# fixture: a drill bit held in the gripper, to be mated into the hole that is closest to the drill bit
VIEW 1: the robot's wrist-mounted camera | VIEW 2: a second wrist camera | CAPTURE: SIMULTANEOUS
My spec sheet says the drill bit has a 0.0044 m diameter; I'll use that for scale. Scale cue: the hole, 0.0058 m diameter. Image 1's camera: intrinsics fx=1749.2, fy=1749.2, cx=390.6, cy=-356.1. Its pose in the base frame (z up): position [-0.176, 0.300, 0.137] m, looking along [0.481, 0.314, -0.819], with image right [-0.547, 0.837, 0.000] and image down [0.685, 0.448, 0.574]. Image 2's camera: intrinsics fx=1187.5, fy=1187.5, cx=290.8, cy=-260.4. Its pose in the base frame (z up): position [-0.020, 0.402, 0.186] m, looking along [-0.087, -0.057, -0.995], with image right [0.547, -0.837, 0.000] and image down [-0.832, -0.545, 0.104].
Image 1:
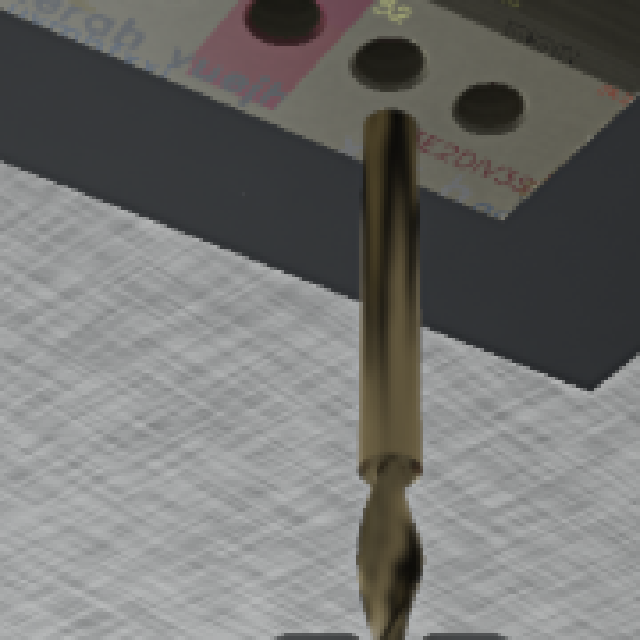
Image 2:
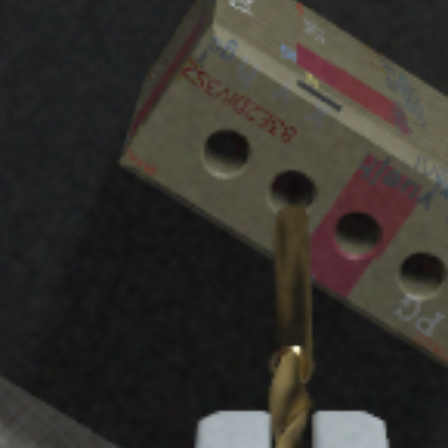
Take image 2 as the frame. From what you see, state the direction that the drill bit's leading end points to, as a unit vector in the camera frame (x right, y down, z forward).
[0.00, -0.11, 0.99]
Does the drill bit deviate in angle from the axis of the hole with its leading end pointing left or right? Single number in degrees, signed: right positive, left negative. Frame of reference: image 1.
0
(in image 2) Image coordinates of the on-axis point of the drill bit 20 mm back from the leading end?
(291, 313)
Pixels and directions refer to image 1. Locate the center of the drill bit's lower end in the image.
(390, 122)
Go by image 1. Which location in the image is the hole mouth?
(390, 64)
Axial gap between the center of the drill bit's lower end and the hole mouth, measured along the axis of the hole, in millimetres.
6.2 mm
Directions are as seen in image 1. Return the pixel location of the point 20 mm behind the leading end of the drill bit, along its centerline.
(390, 348)
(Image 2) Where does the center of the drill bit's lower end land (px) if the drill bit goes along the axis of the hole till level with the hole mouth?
(291, 195)
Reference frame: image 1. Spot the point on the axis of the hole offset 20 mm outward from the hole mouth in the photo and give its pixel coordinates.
(389, 274)
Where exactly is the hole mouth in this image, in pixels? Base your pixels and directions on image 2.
(291, 194)
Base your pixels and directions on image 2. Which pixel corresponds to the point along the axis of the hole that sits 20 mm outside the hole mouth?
(292, 280)
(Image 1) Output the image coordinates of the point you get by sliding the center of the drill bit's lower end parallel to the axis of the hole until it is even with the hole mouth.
(390, 63)
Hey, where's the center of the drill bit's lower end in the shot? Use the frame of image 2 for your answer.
(291, 219)
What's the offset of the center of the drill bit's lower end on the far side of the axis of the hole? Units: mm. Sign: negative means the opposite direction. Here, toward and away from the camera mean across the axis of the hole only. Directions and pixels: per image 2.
+0.2
